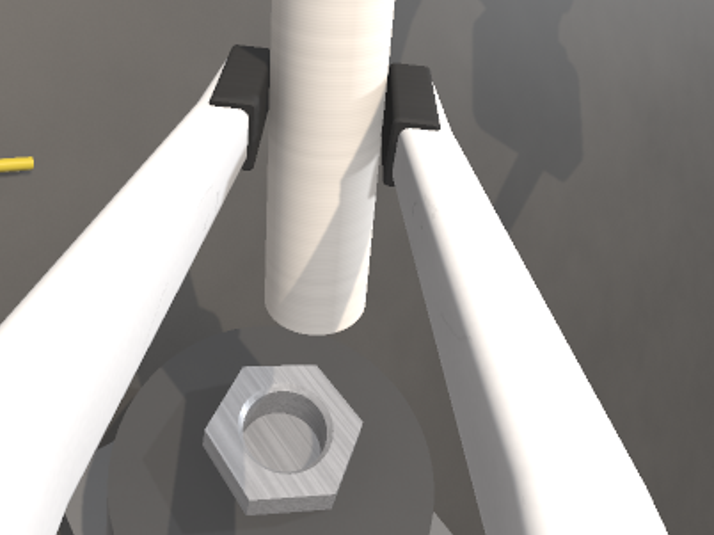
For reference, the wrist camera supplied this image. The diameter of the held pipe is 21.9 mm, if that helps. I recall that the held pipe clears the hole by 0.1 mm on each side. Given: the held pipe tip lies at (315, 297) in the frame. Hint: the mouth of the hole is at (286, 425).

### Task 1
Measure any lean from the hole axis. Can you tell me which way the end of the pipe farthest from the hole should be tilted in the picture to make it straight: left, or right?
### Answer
Right

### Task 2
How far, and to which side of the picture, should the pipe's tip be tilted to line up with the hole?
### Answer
7.7° to the left

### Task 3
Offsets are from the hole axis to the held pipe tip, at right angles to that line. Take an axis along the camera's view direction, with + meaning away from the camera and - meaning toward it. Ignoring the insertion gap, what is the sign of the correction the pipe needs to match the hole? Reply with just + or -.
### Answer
+

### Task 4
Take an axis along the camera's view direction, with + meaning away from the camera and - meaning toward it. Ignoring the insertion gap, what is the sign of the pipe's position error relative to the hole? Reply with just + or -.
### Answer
-

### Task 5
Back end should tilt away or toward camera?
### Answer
toward

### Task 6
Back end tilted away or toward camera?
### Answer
away

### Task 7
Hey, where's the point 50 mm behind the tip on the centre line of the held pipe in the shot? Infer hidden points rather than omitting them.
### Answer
(327, 87)

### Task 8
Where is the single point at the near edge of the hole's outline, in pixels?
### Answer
(276, 466)

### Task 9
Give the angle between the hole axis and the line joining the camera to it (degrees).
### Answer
33.8 deg

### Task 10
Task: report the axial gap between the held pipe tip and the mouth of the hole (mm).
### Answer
52.0 mm

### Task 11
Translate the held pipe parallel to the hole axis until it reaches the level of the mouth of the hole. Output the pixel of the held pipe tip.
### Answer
(281, 441)

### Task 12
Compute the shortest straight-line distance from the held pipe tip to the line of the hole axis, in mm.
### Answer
4.4 mm
